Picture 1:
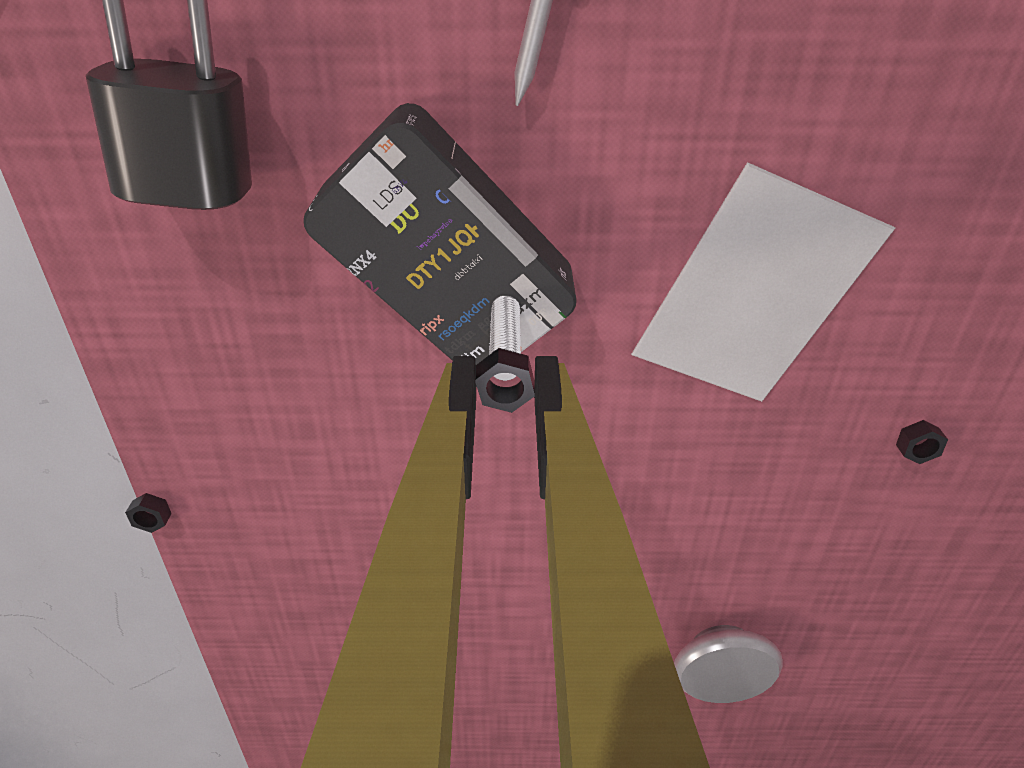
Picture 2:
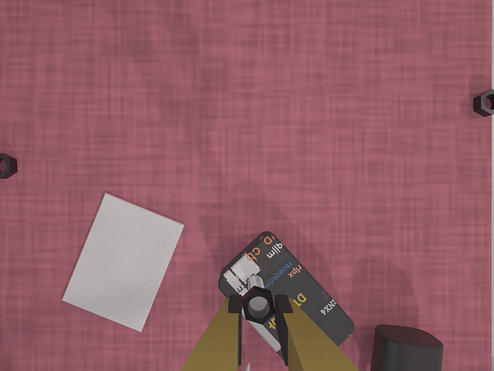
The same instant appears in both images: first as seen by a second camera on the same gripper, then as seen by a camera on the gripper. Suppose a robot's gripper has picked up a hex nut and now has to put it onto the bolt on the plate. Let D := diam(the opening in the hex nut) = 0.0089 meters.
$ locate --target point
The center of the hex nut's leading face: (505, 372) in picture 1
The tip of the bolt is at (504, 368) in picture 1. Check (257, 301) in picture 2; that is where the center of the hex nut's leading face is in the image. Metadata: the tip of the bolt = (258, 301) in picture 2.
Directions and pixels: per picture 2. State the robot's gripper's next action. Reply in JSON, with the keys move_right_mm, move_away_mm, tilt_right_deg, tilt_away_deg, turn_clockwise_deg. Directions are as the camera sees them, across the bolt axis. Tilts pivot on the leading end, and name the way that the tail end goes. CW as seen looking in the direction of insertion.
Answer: {"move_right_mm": 0.1, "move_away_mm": 0.4, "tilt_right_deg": -1, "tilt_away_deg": 0, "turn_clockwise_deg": 0}
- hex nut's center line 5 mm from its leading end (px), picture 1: (505, 384)
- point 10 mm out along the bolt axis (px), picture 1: (504, 392)
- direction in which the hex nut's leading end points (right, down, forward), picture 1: [0.01, -0.58, 0.81]
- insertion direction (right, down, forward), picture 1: [0.01, -0.58, 0.82]
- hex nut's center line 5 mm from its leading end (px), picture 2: (258, 305)
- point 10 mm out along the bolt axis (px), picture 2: (259, 310)
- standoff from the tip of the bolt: 1.1 mm
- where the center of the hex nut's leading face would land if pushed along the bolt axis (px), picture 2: (257, 301)
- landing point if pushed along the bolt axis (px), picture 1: (505, 369)
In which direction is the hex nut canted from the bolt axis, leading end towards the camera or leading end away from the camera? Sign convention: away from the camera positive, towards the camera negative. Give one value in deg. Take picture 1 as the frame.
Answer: -0.1
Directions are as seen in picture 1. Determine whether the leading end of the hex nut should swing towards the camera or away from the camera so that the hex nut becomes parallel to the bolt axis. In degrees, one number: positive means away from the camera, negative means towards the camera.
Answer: 0.1
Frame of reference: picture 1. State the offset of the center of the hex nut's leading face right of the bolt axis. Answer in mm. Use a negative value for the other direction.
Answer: 0.2
